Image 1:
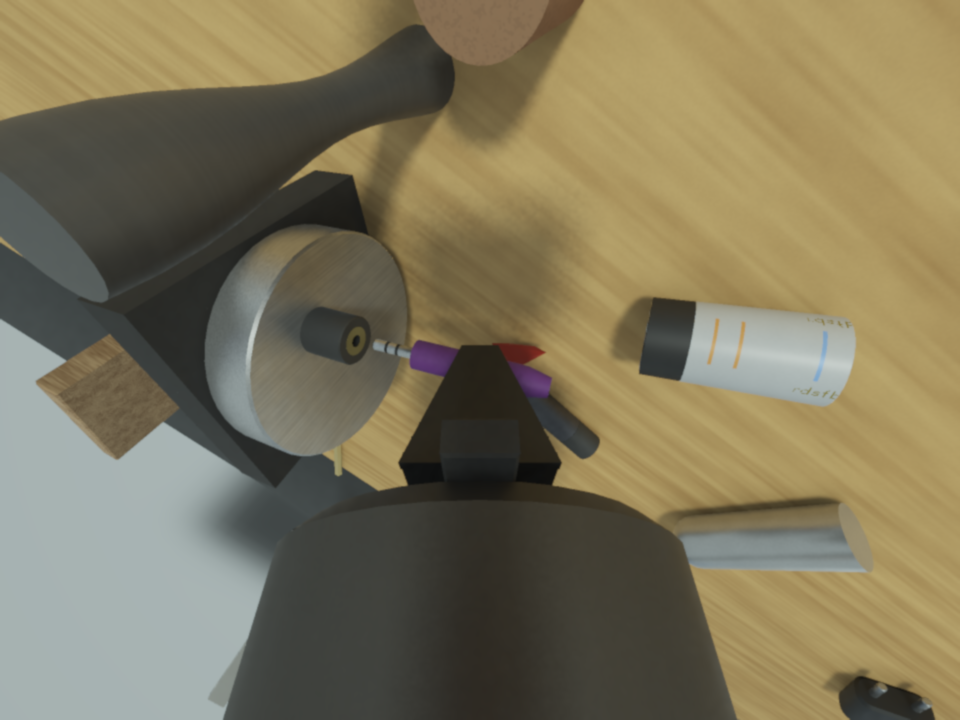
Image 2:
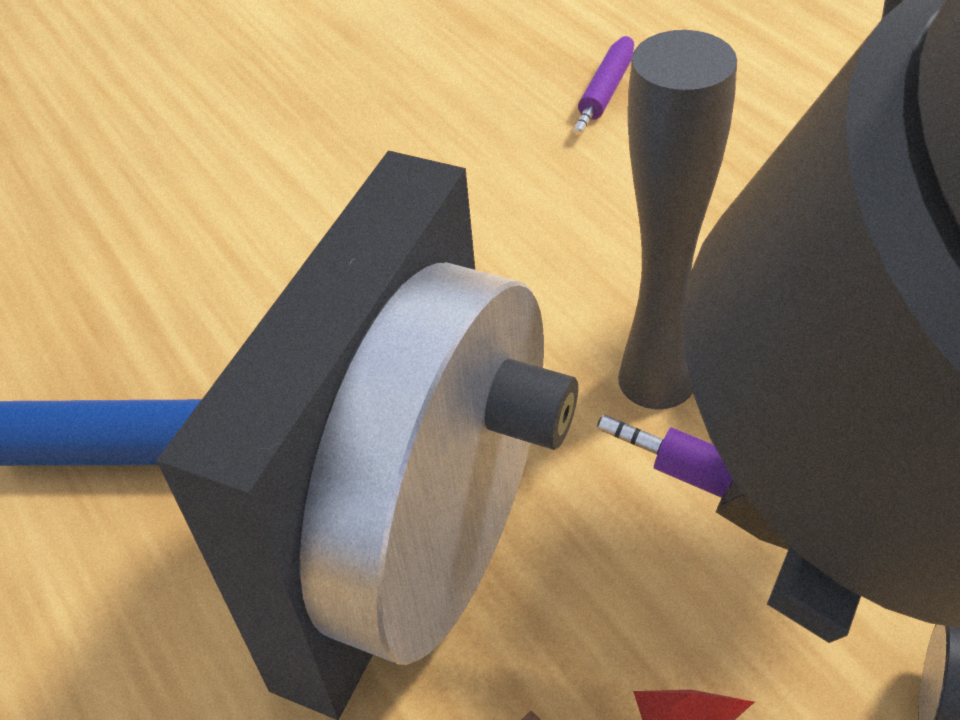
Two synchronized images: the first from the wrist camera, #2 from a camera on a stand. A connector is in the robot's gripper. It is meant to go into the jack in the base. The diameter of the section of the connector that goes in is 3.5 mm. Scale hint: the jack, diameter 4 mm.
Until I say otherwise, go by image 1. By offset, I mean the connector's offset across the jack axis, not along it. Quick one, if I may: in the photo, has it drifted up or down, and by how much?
Up, 0.7 mm
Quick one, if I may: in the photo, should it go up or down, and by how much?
Down, 0.7 mm
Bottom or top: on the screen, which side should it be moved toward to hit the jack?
bottom
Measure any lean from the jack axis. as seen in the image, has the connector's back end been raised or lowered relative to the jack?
it's been raised.
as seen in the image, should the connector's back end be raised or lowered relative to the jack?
it should be lowered.
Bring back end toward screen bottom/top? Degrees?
Toward screen bottom, 2°
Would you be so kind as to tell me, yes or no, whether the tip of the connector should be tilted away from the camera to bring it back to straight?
Yes
